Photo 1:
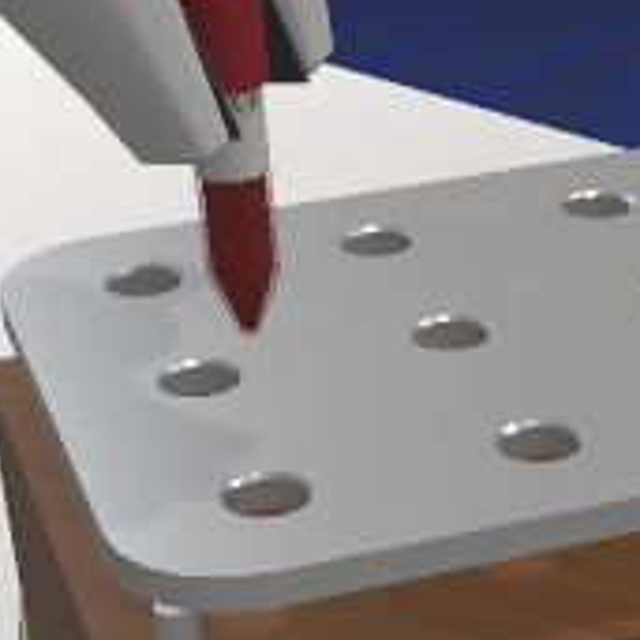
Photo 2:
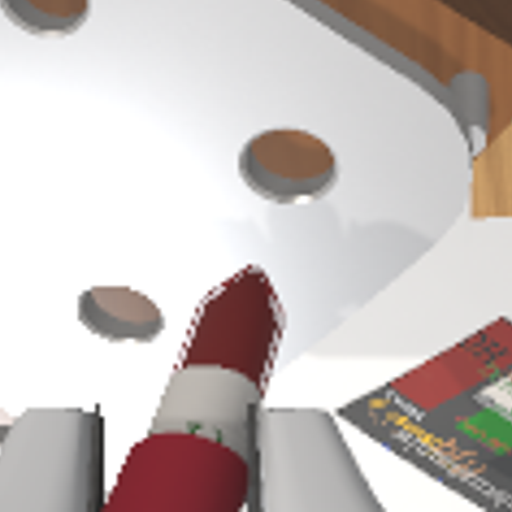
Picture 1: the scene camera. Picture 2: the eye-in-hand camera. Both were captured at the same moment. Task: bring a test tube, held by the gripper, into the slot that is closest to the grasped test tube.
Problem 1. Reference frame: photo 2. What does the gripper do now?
It's lined up and straight, so guide it straight in.
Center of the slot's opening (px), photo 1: (267,494)
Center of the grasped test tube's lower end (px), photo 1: (250,333)
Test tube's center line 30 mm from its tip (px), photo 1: (222,82)
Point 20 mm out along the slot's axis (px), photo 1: (251,343)
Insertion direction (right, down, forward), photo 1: [0.03, 0.84, 0.54]
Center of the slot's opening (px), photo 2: (288,166)
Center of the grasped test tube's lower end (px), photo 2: (254,271)
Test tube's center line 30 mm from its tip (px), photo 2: (188,468)
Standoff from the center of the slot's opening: 21 mm
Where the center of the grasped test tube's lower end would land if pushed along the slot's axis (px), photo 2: (288,166)
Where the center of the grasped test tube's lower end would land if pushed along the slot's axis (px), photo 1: (267,494)

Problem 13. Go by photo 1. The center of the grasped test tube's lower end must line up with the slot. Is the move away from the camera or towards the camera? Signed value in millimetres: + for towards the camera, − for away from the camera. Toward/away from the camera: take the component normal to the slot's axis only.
0
